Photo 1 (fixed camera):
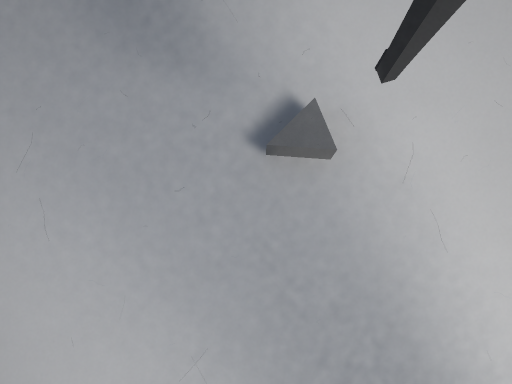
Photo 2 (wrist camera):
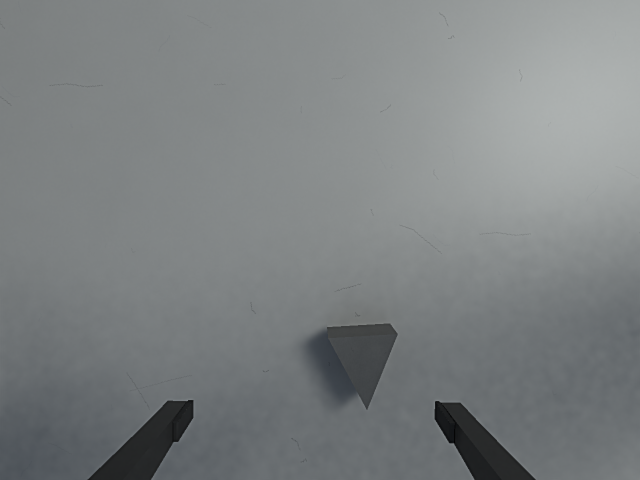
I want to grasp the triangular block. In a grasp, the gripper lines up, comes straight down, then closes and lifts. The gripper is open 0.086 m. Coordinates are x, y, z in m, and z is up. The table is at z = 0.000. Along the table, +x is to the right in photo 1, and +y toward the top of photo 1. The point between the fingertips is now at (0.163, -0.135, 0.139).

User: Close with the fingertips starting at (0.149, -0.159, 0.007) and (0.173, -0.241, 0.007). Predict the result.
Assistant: A finger hits the triangular block on the way in.
